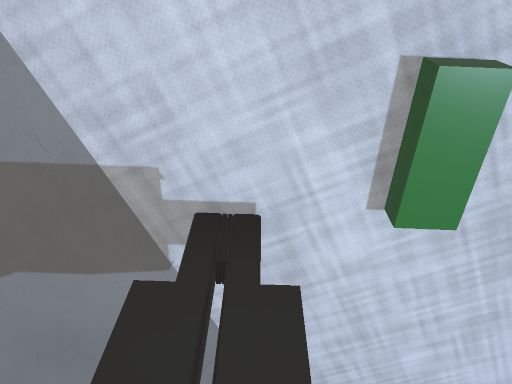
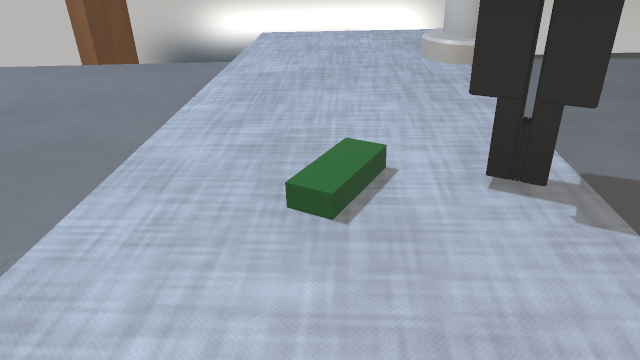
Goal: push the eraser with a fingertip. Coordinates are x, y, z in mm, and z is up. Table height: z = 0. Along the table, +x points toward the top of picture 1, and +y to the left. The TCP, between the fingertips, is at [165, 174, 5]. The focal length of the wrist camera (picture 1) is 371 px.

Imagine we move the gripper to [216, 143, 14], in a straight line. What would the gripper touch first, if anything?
Nothing

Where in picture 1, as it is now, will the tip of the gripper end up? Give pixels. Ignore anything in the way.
[327, 99]

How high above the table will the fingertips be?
14 mm

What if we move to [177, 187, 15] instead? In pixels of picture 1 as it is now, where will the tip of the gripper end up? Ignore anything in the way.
[187, 211]

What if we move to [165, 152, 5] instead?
[288, 225]

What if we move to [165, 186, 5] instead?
[197, 224]
